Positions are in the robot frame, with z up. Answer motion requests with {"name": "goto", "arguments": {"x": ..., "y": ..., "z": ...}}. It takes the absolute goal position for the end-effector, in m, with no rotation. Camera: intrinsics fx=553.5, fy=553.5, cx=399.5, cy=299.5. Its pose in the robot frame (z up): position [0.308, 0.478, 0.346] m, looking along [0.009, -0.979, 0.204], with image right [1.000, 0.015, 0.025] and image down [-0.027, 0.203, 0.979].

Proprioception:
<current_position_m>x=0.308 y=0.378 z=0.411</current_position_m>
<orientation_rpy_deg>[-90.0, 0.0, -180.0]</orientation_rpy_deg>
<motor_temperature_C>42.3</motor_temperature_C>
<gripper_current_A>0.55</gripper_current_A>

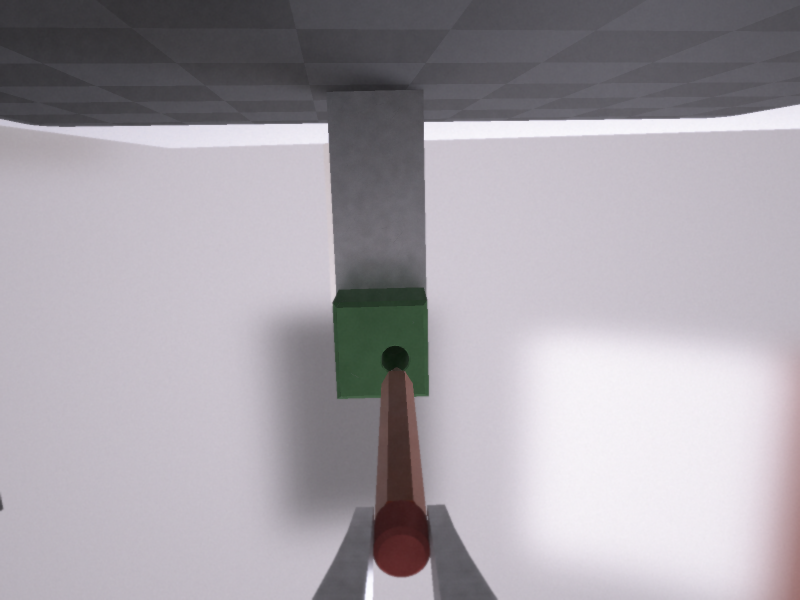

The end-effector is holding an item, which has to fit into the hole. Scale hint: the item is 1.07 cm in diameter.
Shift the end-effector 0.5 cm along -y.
{"name": "goto", "arguments": {"x": 0.308, "y": 0.373, "z": 0.411}}
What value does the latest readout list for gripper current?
0.55 A
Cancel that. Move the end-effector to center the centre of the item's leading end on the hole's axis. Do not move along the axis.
{"name": "goto", "arguments": {"x": 0.308, "y": 0.378, "z": 0.414}}
